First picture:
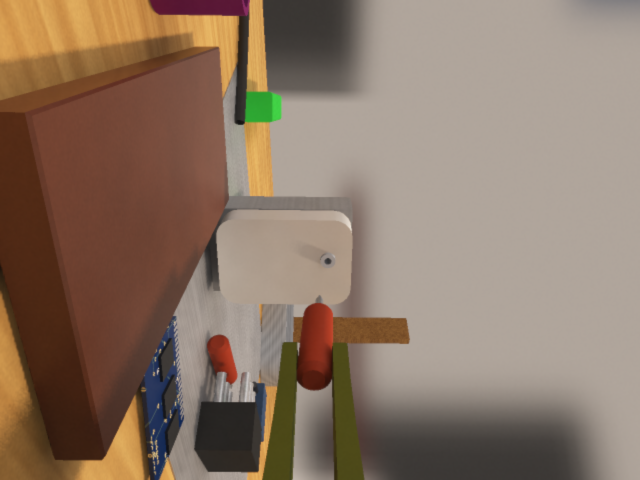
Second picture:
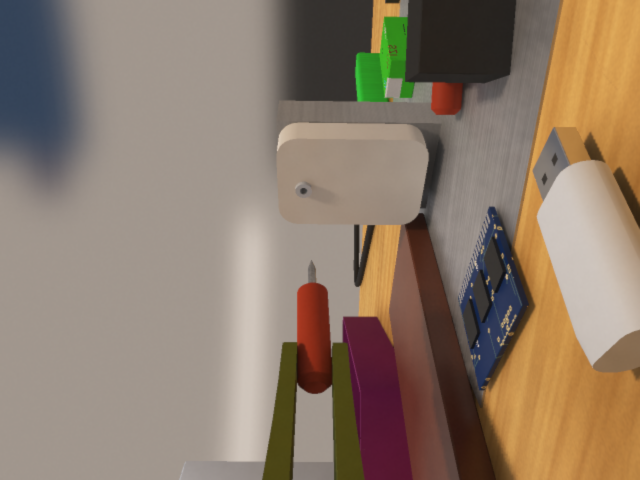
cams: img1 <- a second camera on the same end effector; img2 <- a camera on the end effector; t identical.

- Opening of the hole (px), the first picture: (327, 261)
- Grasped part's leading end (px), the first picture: (319, 295)
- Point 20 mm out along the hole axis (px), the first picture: (328, 281)
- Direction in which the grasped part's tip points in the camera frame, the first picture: [0.03, -0.36, 0.93]
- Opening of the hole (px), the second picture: (303, 191)
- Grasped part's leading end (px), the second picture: (311, 260)
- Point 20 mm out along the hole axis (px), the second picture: (302, 220)
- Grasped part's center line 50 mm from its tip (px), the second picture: (315, 377)
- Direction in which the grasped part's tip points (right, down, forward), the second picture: [-0.03, -0.67, 0.74]
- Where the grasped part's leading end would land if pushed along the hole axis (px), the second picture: (312, 198)
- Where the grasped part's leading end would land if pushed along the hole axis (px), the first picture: (319, 253)
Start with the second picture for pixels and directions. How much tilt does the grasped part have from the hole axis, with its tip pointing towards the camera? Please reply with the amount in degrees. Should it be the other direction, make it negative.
+1
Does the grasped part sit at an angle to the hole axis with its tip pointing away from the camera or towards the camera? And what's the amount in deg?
Towards, 1 deg
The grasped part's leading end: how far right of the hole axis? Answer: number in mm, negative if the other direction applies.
+4.0
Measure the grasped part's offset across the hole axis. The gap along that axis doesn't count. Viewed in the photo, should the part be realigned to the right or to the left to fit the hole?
Left
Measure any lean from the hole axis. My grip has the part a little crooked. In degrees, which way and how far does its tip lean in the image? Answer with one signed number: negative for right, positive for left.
2°
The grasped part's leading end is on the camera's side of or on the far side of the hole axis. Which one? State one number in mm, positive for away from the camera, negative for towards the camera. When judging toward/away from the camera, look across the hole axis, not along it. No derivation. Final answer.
+3.6
